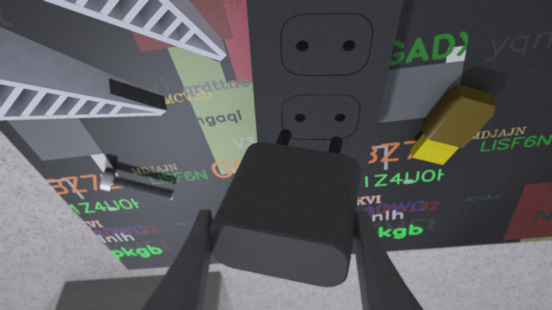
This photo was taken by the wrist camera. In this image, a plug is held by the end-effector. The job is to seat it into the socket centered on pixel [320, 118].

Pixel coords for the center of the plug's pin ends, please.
(311,136)
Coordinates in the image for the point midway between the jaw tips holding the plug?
(283,219)
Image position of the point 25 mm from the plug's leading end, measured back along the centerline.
(298,181)
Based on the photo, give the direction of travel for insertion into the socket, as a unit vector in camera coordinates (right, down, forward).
[0.02, -0.74, 0.67]
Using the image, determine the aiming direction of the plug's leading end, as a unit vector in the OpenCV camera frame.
[0.23, -0.61, 0.76]
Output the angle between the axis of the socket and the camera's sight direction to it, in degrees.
43°
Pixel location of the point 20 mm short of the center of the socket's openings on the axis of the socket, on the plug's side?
(322,148)
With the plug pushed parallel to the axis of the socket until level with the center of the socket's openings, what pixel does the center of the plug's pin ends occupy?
(307,73)
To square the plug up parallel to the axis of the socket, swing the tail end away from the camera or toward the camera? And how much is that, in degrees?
Away, 10°
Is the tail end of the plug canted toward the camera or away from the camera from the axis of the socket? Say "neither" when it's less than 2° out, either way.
Toward
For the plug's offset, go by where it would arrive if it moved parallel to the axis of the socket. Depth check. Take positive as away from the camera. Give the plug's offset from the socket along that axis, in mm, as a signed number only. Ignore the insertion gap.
-27.0
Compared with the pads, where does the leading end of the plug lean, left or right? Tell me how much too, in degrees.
Right, 12°
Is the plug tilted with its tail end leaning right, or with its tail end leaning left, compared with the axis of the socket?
Left
